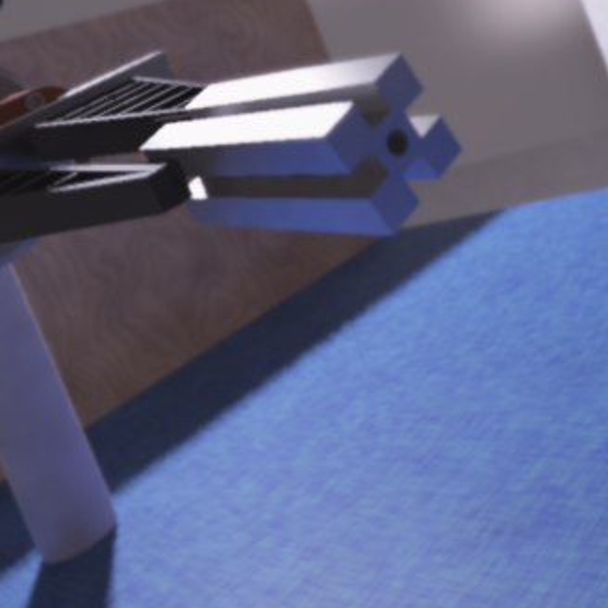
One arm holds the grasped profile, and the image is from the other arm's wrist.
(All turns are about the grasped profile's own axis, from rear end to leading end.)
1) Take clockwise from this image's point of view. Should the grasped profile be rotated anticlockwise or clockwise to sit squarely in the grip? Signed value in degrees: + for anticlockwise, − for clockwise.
-13

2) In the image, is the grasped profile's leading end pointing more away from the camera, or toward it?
Toward

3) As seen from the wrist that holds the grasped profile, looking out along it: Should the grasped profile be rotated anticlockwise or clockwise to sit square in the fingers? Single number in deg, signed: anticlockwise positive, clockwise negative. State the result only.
13
